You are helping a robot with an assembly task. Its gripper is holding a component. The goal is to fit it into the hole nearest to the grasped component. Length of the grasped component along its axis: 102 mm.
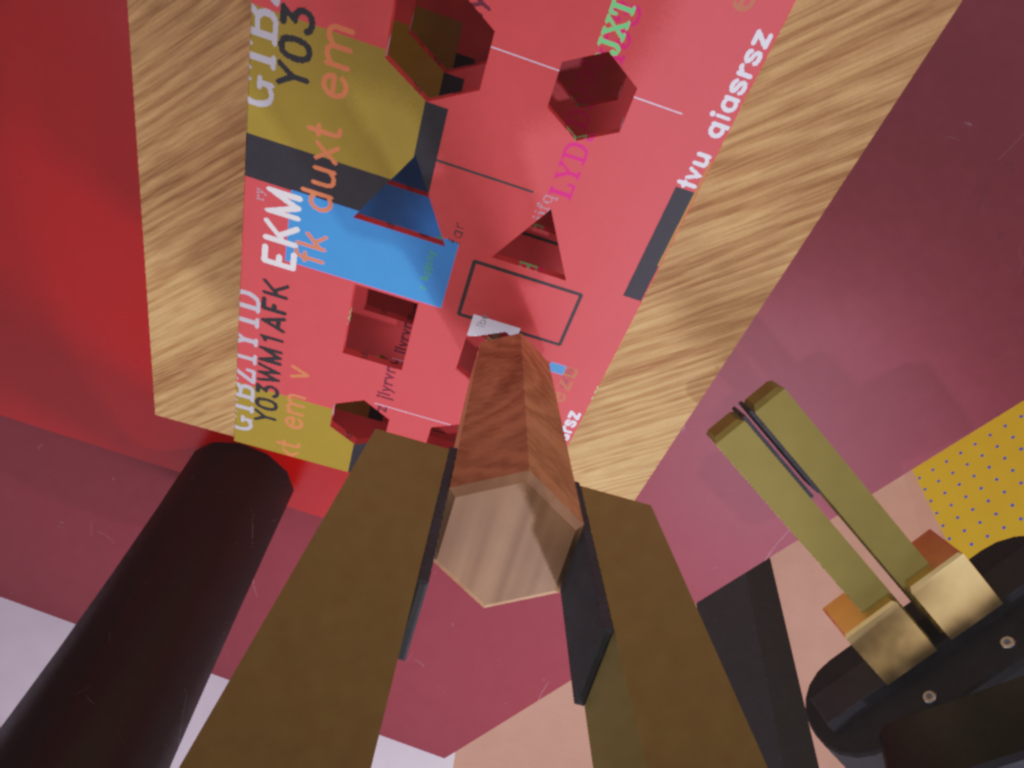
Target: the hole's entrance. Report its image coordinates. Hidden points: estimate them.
[494, 363]
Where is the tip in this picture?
[509, 370]
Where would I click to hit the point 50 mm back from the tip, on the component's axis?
[507, 427]
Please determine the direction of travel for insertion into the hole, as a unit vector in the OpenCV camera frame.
[0.10, -0.63, 0.77]
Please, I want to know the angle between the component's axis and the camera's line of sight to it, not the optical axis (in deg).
15°
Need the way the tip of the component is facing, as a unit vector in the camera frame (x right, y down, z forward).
[0.00, -0.27, 0.96]
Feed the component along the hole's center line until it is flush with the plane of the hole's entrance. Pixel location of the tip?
[511, 355]
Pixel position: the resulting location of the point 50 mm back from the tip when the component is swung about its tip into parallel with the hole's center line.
[487, 500]
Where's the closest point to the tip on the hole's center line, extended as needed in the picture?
[491, 378]
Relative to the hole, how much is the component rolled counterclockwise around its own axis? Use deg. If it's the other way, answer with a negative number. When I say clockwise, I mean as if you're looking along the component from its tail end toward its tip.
1
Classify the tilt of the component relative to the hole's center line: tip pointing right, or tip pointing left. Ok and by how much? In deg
left, 2°
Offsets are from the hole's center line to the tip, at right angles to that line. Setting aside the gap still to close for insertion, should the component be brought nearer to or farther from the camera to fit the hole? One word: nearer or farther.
farther
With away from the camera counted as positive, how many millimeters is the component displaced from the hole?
-4.4 mm
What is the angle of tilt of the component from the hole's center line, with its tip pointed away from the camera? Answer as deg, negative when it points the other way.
24
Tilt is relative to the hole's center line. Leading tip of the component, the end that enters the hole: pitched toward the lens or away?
Away
